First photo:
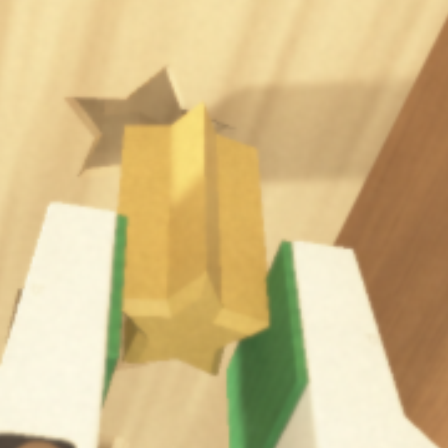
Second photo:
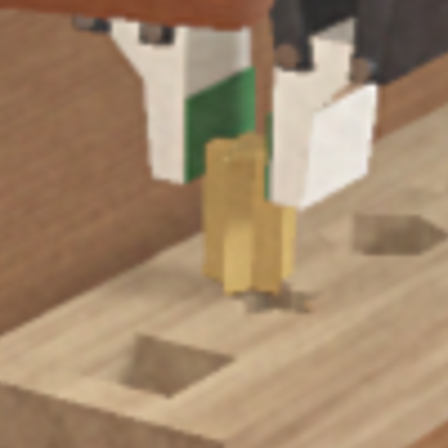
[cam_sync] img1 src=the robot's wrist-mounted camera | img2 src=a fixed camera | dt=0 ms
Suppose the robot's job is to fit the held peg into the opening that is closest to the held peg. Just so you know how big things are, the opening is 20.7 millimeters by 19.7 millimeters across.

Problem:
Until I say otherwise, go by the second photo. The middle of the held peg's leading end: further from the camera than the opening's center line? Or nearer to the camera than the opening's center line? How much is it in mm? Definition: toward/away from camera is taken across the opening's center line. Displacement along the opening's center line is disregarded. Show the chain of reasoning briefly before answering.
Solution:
The second photo: leading end at [248, 285], opening at [274, 296]
The first photo: leading end at [186, 146], opening at [146, 135]
Let g be the gap along the axis, d the offset away from the second photo's camera, and s the offset to the right in the second photo
s ≈ -4.8 mm
In the second photo it looks 2.1 mm out along the axis: 0.93 g + 0.36 d = 2.1
In the first photo it looks 1.2 mm out along the axis: 0.68 g + 0.68 d + 0.26 s = 1.2
Solving: g = 1.4 mm, d = 2.2 mm
So: further, 2.2 mm
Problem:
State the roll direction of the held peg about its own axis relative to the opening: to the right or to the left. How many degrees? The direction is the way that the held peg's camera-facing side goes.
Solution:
right, 1°
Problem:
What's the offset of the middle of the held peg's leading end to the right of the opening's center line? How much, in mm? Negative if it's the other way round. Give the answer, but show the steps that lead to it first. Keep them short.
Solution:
Leading end at [248, 285], opening at [274, 296]
Gap along the axis ≈ 1.4 mm
Pushed straight in, it lands at [248, 292]
Its miss has a component of 25.4 px to the left
Scale that way ≈ 5.24 px/mm
Offset = 25.4 / 5.24 = 4.8 mm
So: -4.8
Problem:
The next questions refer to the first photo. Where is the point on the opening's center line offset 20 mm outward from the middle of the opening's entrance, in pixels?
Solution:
[140, 257]
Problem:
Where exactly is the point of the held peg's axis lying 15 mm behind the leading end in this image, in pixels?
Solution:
[186, 236]
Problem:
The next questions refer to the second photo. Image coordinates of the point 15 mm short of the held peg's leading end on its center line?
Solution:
[250, 211]
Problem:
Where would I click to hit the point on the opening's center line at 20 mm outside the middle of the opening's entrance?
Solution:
[276, 197]
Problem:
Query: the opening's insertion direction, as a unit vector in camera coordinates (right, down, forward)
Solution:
[0.01, 0.90, 0.44]
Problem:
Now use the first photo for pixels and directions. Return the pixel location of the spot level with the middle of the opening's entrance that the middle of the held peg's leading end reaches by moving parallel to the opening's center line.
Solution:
[186, 139]
